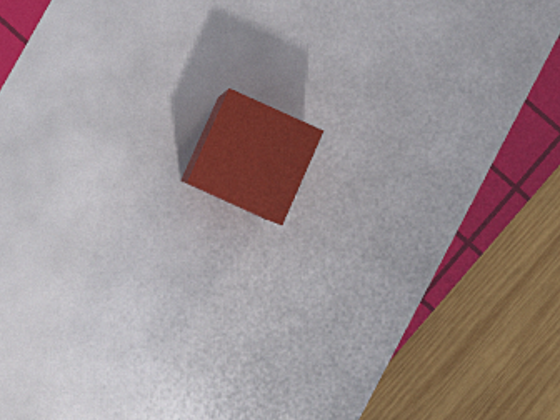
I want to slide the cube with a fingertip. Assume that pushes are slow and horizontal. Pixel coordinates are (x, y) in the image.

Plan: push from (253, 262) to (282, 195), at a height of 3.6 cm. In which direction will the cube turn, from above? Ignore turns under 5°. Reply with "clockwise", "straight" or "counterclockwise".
counterclockwise

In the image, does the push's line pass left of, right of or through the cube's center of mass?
Right of it

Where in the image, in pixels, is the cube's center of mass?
(248, 157)

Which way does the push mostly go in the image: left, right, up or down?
up
